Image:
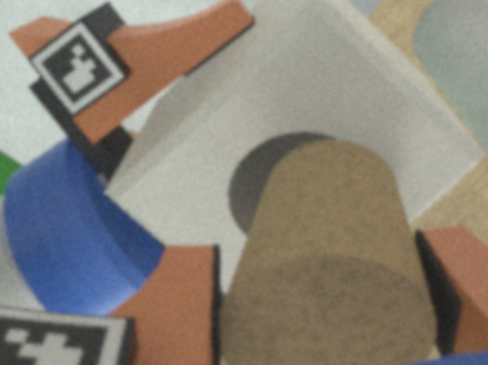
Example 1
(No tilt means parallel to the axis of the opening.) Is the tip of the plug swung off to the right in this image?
Yes.

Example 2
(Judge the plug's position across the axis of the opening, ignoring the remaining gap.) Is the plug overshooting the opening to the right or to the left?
right

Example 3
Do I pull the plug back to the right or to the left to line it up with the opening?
left

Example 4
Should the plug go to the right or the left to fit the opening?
It should go to the left.
